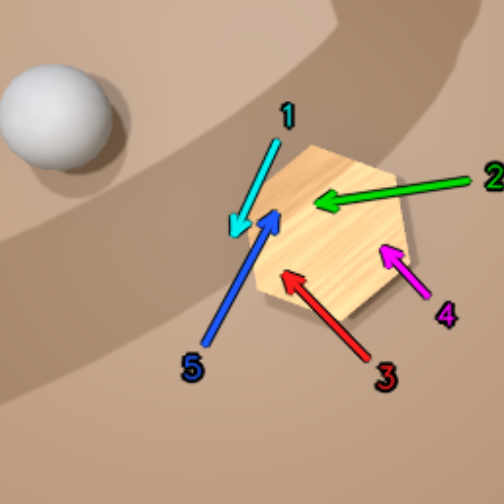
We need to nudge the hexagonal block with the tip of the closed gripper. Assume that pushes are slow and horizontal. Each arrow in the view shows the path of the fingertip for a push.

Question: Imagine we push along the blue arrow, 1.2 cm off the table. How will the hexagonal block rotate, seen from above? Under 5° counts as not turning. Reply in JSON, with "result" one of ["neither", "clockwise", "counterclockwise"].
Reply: {"result": "clockwise"}
